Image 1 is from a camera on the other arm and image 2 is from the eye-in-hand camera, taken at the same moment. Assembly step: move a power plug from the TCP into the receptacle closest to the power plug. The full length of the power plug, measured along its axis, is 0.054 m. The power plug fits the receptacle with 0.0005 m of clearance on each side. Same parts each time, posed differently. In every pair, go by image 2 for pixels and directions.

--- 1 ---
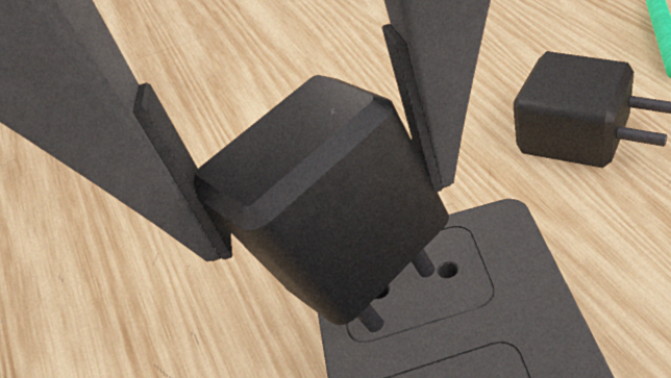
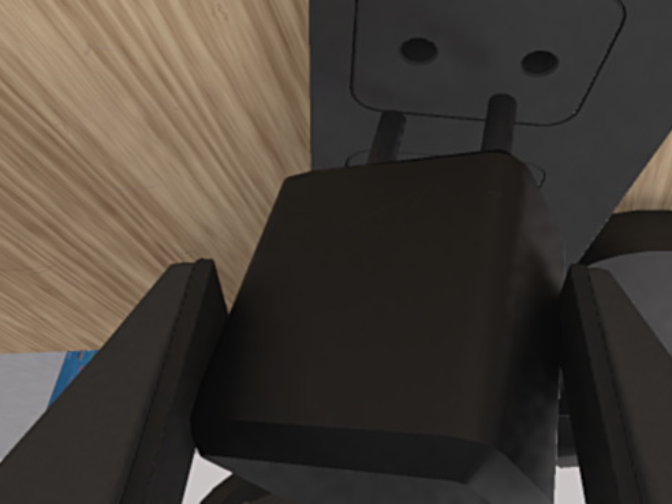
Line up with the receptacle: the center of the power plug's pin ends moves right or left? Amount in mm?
right, 5 mm
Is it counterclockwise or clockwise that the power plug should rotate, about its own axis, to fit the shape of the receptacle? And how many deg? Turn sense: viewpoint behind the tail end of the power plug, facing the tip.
clockwise, 31°
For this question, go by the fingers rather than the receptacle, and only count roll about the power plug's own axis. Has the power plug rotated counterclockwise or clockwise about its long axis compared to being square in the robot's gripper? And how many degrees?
counterclockwise, 27°
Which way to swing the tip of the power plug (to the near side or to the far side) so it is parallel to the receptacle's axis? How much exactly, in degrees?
near side, 3°
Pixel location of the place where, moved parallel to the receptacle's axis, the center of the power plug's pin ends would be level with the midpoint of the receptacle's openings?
(446, 90)

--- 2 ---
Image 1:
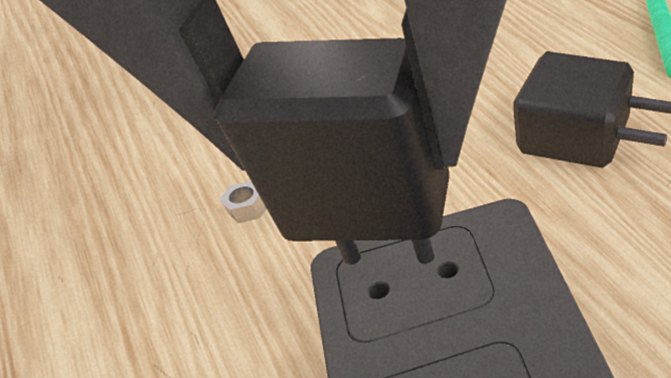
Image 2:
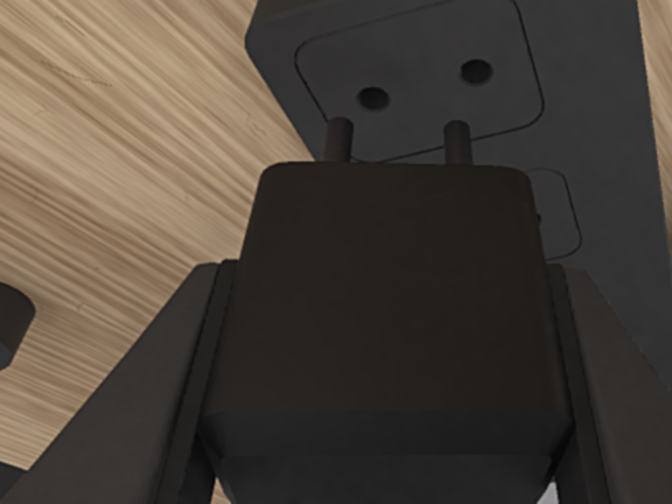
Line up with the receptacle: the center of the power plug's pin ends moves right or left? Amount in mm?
right, 4 mm
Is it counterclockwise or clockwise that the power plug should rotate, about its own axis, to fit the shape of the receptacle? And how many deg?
counterclockwise, 21°
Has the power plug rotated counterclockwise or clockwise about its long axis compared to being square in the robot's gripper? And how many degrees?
0°
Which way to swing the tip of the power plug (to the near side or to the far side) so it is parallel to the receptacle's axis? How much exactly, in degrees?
0°
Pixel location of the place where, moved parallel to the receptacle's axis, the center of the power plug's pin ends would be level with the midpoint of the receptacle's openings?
(400, 89)

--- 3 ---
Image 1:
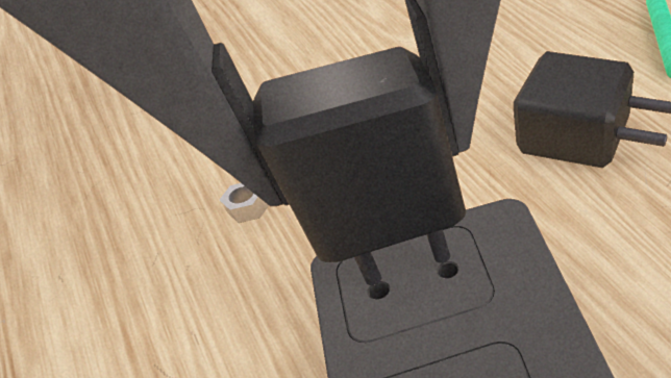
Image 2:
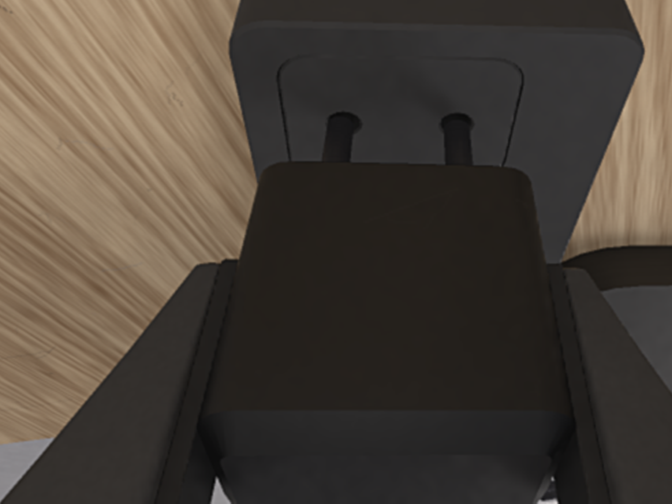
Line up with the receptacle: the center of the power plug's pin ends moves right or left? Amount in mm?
0 mm
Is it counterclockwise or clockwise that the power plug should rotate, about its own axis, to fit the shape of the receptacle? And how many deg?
0°
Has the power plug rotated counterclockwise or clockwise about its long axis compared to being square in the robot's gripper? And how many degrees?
0°
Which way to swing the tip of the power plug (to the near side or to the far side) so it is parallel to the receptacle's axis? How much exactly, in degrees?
near side, 6°
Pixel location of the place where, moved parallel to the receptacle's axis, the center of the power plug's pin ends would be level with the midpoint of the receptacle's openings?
(398, 116)

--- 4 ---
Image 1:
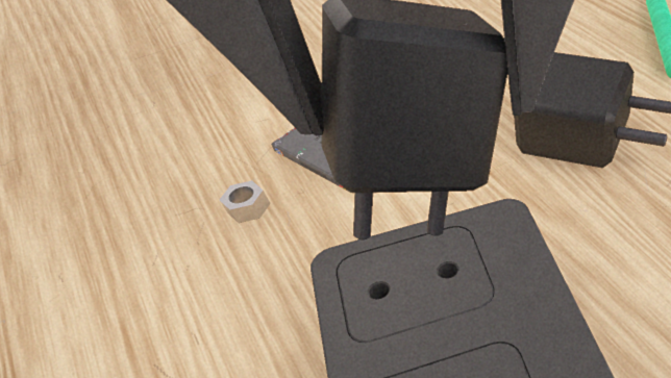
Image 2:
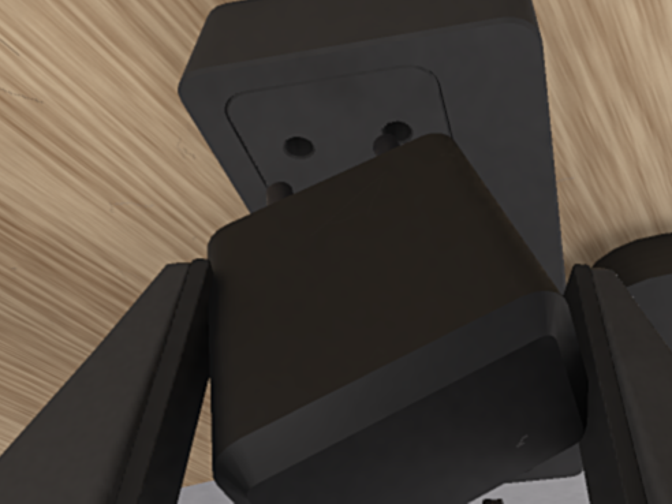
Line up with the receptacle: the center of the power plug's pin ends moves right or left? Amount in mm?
right, 2 mm
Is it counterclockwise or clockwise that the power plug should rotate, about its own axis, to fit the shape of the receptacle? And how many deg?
clockwise, 4°
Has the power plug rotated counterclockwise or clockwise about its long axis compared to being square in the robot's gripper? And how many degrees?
counterclockwise, 20°
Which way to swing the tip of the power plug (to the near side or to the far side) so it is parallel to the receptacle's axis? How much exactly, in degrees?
near side, 17°
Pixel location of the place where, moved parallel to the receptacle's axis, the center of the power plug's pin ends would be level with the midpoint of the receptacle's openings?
(338, 118)

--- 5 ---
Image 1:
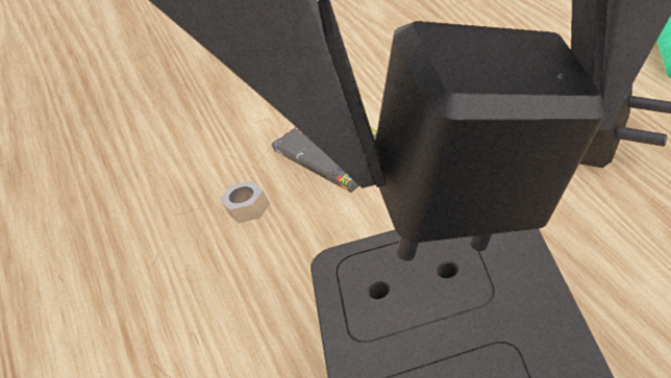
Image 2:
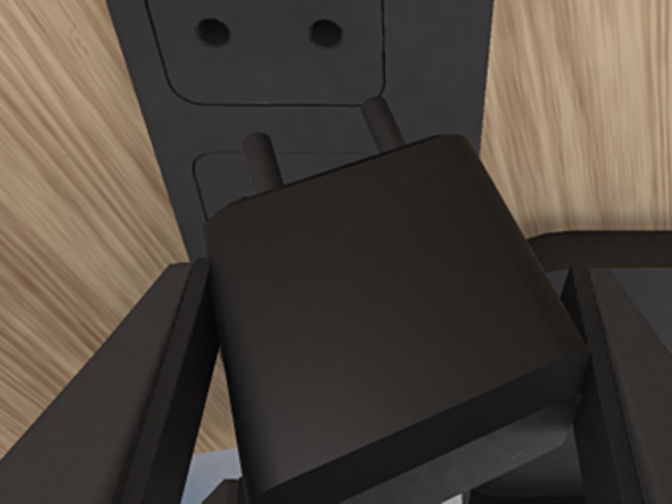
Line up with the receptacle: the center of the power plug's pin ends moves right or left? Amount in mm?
left, 11 mm
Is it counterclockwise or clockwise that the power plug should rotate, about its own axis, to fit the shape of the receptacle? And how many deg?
clockwise, 5°
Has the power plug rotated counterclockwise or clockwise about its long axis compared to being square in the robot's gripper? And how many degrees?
counterclockwise, 6°
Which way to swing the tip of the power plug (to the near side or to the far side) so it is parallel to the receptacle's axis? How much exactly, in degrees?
far side, 1°
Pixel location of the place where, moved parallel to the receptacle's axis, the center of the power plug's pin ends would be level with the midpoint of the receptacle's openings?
(326, 67)

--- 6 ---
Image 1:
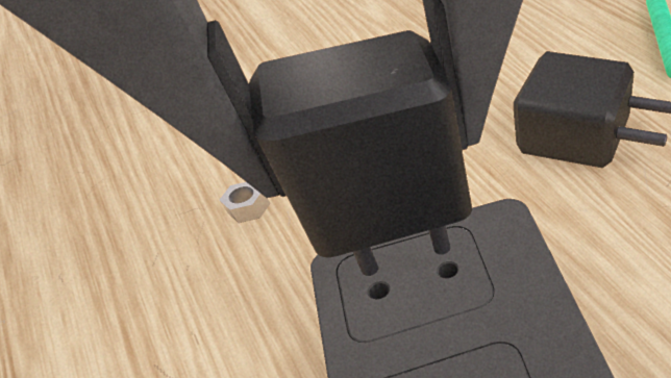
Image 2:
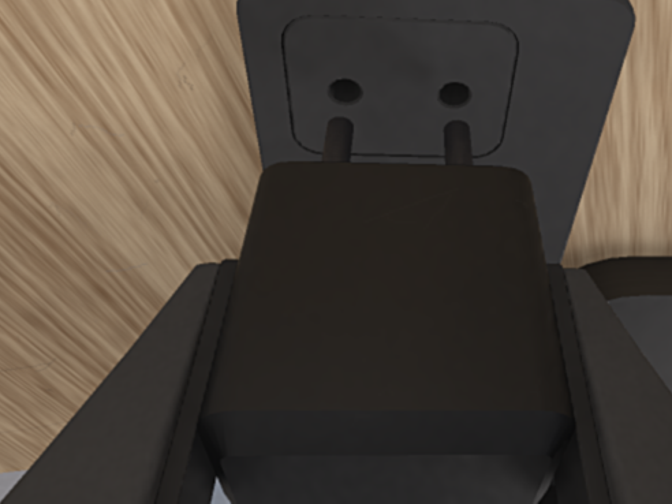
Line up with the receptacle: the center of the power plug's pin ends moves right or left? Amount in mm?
0 mm
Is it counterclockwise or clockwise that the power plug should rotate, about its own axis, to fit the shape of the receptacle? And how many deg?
0°
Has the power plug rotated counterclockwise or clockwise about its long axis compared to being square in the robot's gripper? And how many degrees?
0°
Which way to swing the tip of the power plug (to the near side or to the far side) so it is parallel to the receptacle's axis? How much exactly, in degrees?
0°
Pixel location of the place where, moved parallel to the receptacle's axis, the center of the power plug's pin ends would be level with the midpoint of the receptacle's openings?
(400, 93)
